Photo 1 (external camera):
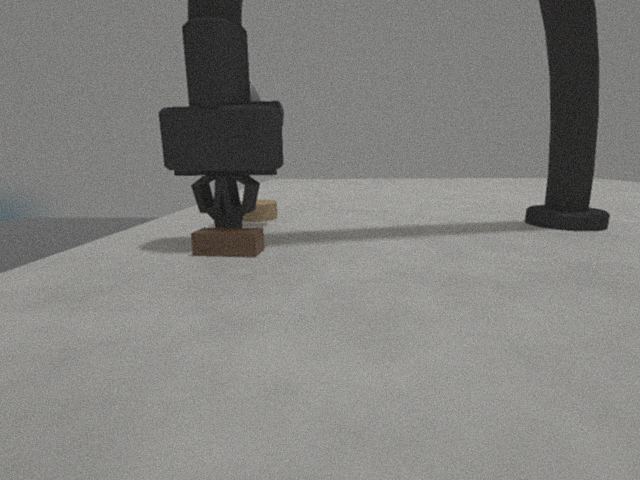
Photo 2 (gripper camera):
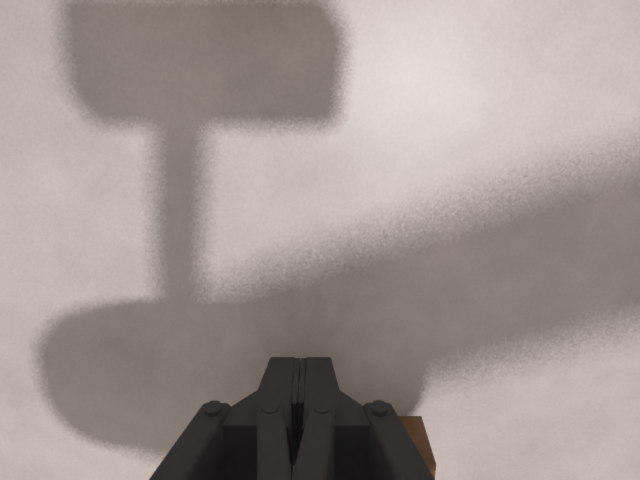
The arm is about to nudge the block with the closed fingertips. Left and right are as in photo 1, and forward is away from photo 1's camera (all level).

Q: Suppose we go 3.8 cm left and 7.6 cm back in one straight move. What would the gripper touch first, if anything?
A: The block
